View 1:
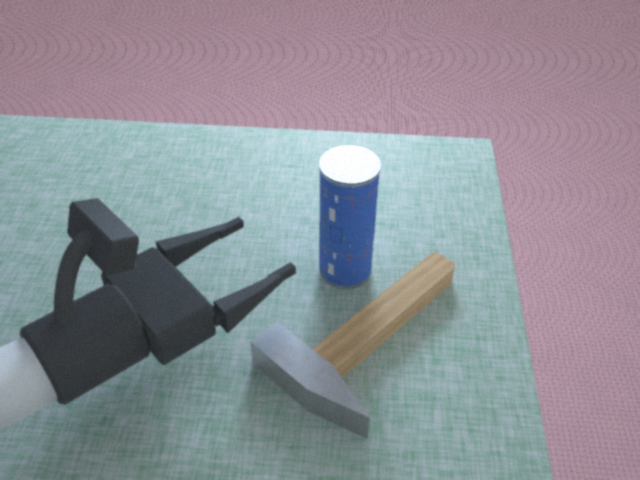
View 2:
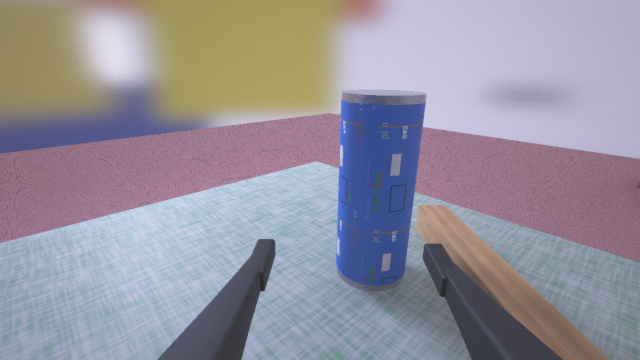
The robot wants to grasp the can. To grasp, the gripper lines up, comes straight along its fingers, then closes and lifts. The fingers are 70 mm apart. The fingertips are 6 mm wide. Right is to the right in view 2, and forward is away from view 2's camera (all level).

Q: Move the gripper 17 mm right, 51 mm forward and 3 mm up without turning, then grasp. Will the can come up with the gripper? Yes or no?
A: No

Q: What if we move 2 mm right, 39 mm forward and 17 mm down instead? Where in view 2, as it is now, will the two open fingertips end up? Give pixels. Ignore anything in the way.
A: [287, 236] and [401, 239]

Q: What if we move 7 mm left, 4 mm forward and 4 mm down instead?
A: [262, 250] and [404, 254]

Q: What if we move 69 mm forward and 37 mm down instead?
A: [290, 238] and [386, 241]

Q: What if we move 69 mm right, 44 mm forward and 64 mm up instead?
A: [408, 101] and [540, 103]
